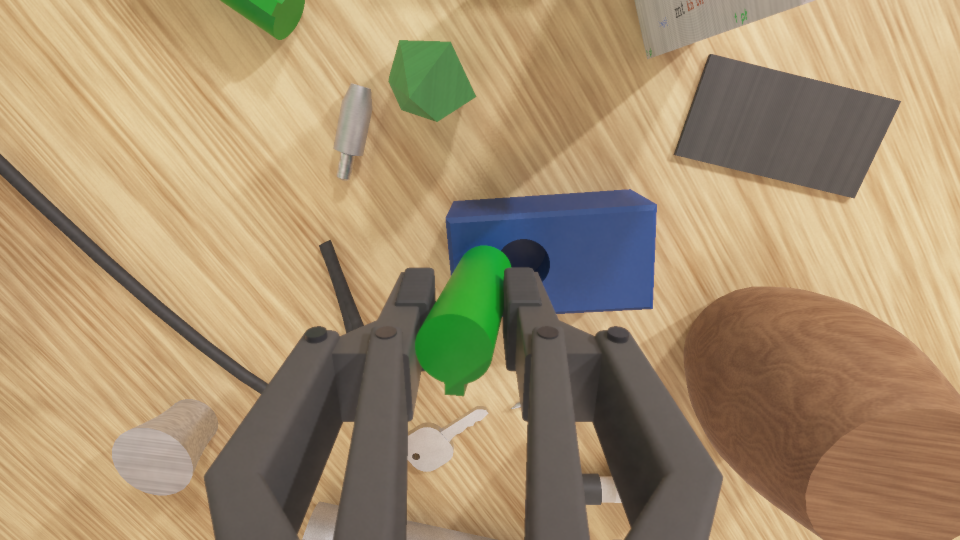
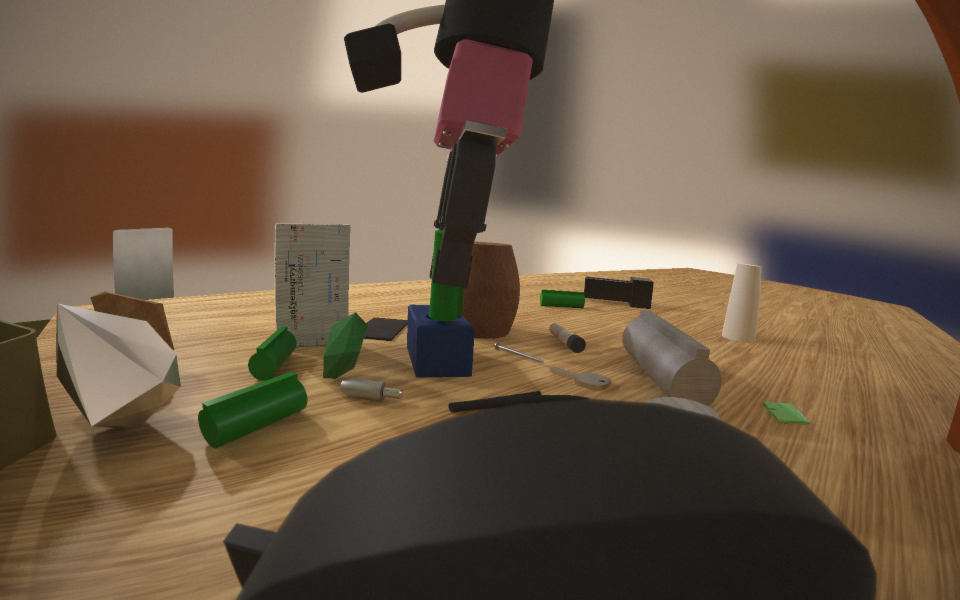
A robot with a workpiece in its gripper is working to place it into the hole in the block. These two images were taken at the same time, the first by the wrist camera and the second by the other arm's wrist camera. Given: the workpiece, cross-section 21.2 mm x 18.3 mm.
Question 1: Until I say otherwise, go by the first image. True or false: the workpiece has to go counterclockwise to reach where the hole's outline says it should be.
True.
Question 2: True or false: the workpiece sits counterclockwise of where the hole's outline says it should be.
False.
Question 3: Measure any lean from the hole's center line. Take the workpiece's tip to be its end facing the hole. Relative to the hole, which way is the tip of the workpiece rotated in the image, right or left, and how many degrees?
Right, 6 degrees
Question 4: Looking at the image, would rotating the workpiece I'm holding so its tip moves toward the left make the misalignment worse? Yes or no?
No
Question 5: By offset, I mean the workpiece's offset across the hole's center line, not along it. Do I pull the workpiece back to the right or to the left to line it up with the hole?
right
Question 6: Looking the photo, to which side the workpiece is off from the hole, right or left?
Left
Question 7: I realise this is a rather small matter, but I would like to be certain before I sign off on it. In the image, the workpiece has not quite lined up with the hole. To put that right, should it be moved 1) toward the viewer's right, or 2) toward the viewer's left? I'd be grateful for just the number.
1
